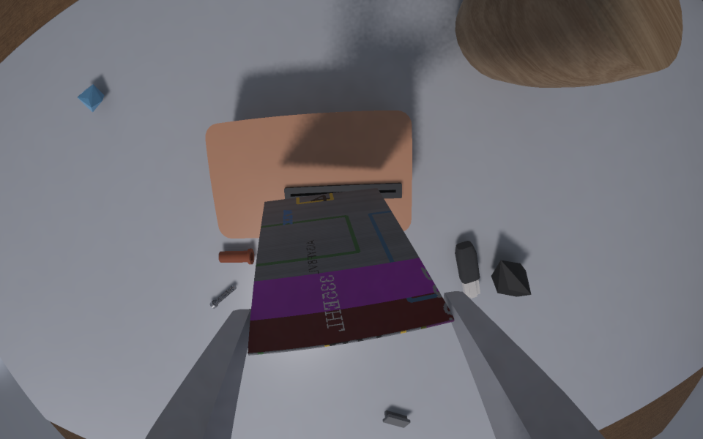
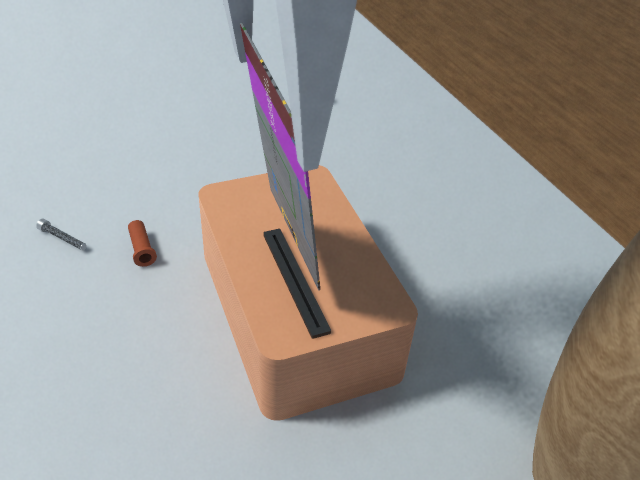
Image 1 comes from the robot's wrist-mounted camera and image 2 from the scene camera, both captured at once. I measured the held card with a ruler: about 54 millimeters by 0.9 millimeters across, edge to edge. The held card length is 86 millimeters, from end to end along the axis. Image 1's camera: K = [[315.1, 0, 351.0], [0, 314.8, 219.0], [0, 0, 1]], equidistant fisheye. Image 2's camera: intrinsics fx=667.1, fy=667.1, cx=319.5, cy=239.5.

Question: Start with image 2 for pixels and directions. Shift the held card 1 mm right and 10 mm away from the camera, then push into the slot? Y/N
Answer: No. That move goes the wrong way. Tilt the held card's rear end 6° right and 13° away from the camera, pivoting on its tip. Shift the held card 1 mm right and 10 mm towards the camera. Then guide it straight in.
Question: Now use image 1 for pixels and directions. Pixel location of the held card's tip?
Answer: (321, 195)
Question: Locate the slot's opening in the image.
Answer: (342, 192)
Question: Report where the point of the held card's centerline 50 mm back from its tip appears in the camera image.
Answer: (335, 257)
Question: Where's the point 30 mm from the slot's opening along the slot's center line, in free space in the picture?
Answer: (340, 211)
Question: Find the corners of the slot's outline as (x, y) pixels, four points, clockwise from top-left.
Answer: (292, 194), (393, 189), (393, 192), (292, 196)
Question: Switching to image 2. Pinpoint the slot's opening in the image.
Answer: (294, 277)
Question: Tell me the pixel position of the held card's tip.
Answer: (294, 237)
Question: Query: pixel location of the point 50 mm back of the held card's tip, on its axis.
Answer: (281, 155)
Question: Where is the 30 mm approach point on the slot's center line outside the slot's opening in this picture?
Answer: (296, 222)
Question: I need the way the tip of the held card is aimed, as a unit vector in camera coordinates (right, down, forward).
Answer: [0.05, 0.56, 0.83]
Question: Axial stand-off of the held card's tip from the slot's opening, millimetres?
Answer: 13 mm
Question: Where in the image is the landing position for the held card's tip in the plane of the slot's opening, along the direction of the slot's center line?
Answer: (293, 260)
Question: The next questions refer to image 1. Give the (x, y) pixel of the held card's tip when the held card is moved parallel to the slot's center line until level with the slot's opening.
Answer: (323, 188)
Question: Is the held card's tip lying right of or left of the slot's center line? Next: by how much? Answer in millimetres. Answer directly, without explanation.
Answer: Left, 10 mm
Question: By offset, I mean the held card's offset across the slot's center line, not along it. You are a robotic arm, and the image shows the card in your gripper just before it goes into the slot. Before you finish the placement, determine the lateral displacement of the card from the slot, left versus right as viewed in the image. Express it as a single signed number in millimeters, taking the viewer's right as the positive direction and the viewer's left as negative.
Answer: -10 mm
